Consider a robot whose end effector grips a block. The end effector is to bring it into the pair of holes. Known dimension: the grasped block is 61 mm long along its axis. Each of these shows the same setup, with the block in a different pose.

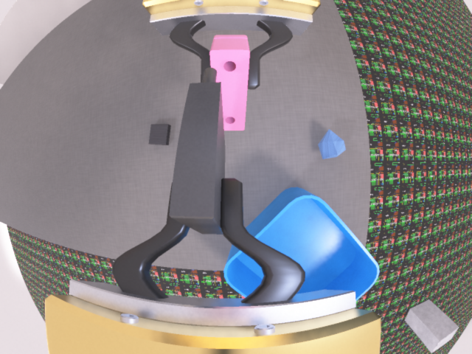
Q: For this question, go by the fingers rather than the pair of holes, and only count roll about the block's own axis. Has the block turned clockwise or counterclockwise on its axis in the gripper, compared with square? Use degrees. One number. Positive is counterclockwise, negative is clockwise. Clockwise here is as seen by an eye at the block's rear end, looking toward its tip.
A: 0

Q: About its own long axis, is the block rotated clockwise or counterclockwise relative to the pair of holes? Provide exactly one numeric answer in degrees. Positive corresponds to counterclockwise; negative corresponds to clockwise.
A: 0

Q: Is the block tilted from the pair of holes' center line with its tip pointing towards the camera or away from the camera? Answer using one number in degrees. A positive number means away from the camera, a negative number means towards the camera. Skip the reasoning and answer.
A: -8

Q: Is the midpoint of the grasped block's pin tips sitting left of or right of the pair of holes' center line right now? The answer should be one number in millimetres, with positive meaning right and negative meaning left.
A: -8.0

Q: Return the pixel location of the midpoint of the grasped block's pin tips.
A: [213, 99]

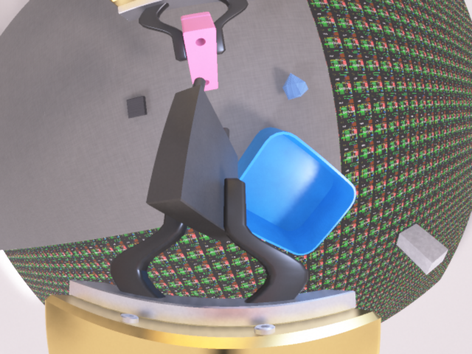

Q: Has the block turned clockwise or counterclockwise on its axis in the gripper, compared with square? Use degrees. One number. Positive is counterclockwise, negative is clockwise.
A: 17

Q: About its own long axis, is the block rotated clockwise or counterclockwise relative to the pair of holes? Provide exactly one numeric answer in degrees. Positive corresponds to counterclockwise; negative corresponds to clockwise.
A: 17

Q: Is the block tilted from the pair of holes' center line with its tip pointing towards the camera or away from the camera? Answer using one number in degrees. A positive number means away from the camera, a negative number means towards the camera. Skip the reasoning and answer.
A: 16

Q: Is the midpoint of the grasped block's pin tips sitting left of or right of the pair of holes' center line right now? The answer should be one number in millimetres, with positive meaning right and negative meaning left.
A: 0.1

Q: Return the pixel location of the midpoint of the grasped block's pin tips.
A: [213, 108]

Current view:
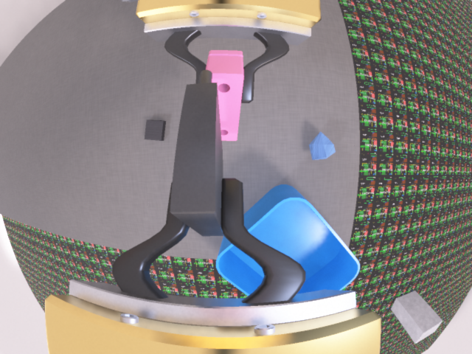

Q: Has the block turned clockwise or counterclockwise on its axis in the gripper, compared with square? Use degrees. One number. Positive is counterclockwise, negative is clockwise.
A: 0

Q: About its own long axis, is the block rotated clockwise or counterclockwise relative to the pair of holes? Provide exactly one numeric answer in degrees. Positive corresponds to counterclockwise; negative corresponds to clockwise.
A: 2

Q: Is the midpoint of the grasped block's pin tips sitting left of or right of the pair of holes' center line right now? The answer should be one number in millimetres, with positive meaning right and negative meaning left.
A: -7.6

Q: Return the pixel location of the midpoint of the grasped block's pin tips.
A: [209, 101]

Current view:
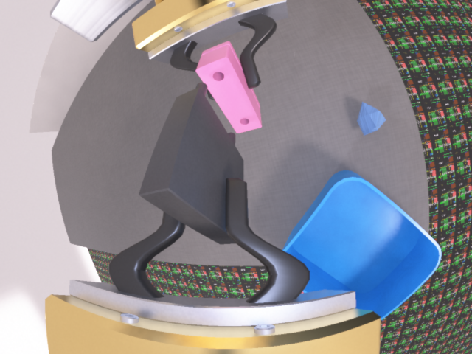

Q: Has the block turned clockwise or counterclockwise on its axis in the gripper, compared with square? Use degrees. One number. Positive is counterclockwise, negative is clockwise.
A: 23

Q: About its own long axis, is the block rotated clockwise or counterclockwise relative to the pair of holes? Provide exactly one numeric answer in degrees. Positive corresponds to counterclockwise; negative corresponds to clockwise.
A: -1

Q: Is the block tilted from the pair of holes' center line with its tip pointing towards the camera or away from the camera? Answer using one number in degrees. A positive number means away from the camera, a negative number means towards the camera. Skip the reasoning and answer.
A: 5

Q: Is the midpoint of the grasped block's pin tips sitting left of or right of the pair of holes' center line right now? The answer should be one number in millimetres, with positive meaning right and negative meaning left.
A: -7.4

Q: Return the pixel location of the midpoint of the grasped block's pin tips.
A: [218, 112]
